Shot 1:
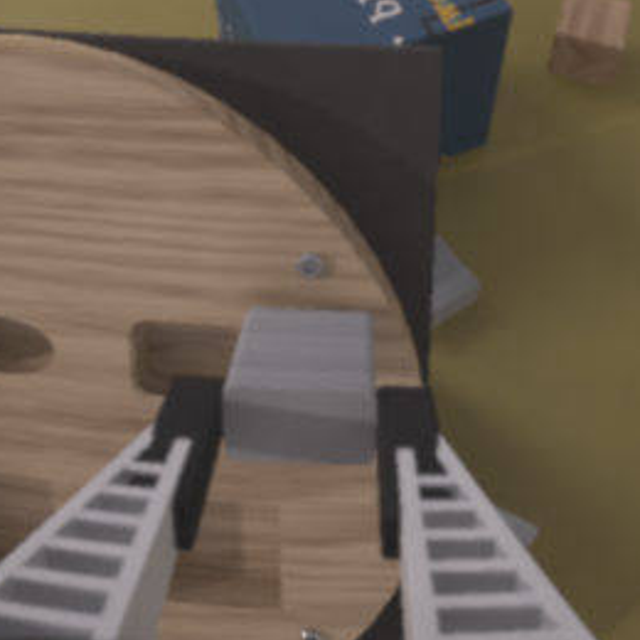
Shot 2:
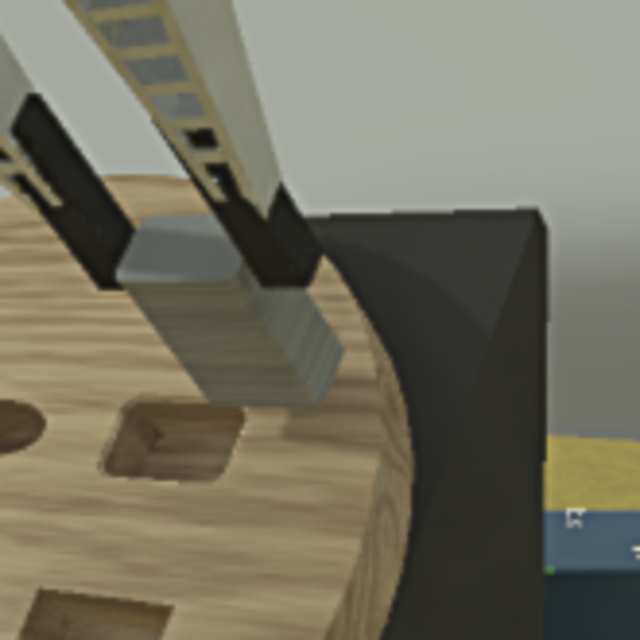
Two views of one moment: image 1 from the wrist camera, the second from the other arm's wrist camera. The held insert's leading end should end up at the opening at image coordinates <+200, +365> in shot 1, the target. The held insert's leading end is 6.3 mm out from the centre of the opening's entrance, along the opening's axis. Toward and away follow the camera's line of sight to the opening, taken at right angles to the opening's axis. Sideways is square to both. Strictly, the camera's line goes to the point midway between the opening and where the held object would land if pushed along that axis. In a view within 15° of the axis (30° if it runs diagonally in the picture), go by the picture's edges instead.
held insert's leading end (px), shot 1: (309, 342)
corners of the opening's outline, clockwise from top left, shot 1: (132, 322), (267, 331), (268, 405), (136, 396)
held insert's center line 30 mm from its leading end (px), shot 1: (299, 425)
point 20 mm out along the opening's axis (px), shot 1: (182, 419)
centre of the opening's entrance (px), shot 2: (171, 438)
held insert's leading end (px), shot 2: (275, 375)
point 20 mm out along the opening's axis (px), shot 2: (112, 367)
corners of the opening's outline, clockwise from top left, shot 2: (129, 397), (249, 403), (217, 482), (96, 472)
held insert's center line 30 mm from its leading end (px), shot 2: (189, 250)
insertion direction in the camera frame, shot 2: [0.50, 0.47, 0.73]
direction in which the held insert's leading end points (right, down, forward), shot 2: [0.49, 0.50, 0.72]
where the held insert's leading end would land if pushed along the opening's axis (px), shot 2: (291, 398)
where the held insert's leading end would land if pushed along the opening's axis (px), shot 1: (310, 327)
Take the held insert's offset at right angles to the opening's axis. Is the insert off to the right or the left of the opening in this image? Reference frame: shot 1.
The right
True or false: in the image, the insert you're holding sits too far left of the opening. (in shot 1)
False
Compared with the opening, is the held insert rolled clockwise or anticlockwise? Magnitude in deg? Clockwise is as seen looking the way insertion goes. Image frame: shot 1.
0.0°
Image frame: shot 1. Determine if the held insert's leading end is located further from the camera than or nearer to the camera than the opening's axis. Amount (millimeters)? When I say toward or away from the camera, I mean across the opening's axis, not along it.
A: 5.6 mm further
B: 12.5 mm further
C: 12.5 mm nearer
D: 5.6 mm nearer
C
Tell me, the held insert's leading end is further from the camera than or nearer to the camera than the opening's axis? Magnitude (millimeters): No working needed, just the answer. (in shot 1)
nearer, 12.5 mm
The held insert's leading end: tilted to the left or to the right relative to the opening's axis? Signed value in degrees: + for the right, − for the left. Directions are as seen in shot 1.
+0.4
